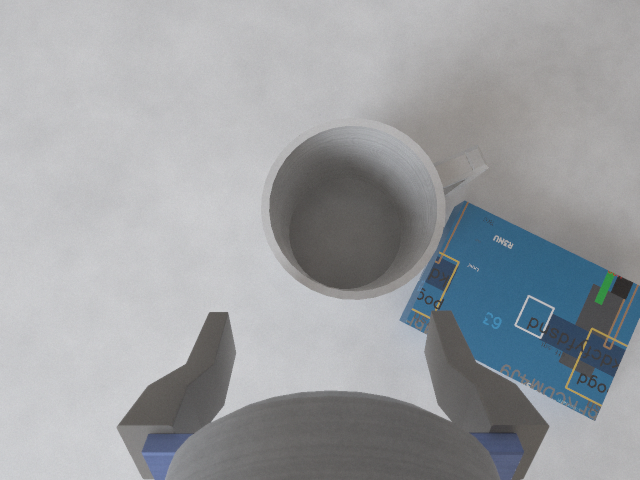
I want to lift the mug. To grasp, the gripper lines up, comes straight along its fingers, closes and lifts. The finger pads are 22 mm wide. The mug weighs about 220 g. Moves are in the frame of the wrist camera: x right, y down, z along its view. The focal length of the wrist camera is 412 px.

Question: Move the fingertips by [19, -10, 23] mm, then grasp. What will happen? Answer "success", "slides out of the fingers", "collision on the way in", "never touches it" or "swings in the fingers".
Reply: slides out of the fingers
